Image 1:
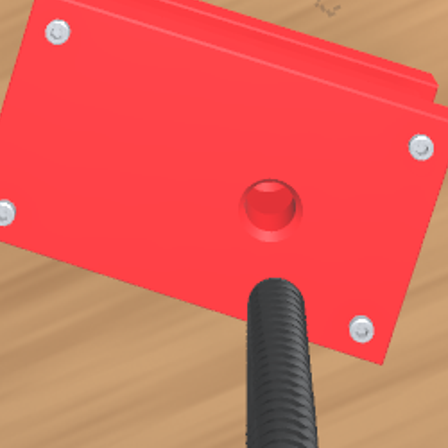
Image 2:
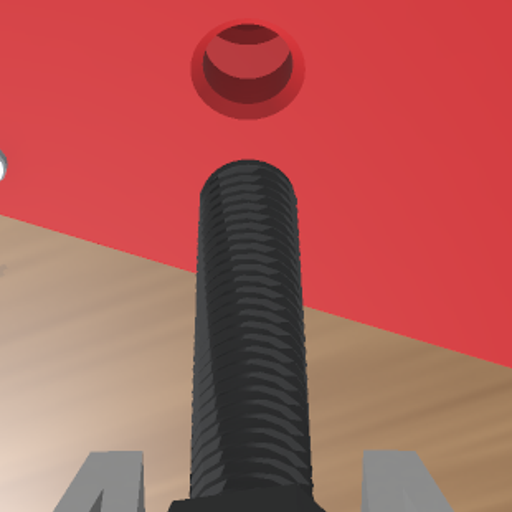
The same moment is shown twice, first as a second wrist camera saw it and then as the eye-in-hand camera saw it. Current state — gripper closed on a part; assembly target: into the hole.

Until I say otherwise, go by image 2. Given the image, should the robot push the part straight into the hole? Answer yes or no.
Yes. It's lined up and straight, so push it straight in.
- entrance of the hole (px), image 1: (270, 210)
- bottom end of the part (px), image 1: (275, 303)
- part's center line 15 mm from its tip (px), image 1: (279, 388)
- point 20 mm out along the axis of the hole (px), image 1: (274, 289)
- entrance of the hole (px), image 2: (247, 69)
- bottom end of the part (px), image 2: (248, 198)
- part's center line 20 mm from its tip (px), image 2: (249, 352)
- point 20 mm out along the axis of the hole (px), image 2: (247, 183)
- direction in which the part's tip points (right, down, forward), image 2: [-0.01, -0.43, 0.90]
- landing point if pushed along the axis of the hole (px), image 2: (247, 68)
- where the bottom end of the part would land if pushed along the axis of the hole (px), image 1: (270, 211)
